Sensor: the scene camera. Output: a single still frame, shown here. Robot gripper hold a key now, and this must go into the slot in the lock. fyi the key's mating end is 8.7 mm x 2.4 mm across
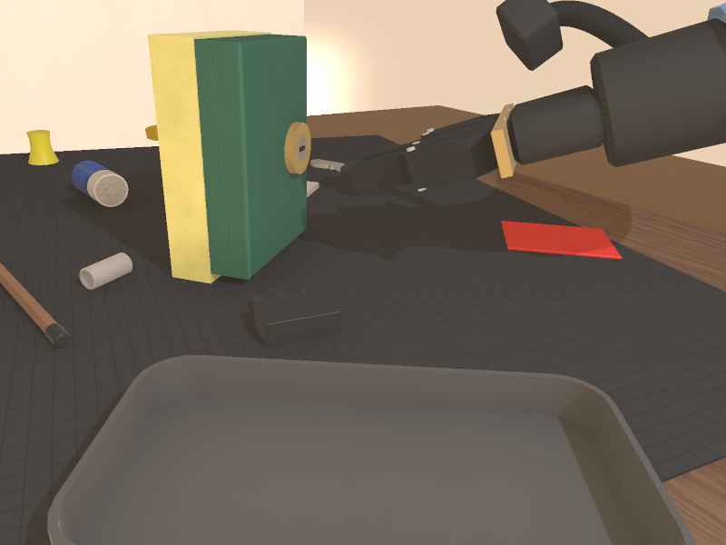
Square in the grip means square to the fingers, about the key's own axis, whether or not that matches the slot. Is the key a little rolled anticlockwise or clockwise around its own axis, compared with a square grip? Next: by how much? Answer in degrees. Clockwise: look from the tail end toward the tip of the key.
Can't tell exactly from this view: somewhere between 2.0° anticlockwise and 36.0° anticlockwise. A closer look or another angle would help.
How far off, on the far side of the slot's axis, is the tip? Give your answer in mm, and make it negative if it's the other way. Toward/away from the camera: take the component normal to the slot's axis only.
9.8
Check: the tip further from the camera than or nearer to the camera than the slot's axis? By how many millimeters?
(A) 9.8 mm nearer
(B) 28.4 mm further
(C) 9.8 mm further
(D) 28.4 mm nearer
C
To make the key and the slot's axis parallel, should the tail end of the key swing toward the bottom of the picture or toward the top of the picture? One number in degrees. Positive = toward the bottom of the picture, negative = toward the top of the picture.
-3.2
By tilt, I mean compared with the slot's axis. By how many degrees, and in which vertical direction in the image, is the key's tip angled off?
3.2° up
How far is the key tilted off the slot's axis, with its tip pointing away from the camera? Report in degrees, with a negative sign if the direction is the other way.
5.5
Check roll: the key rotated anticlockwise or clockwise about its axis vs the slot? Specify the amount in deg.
Can't tell exactly from this view: probably between 14.0° clockwise and 19.0° anticlockwise. I'd look again from closer, or from another side.
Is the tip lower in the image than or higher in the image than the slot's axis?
Lower
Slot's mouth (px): (302, 148)
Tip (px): (311, 162)
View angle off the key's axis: 64.4°
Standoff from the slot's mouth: 3.3 mm
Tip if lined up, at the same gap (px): (307, 149)
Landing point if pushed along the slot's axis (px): (306, 161)
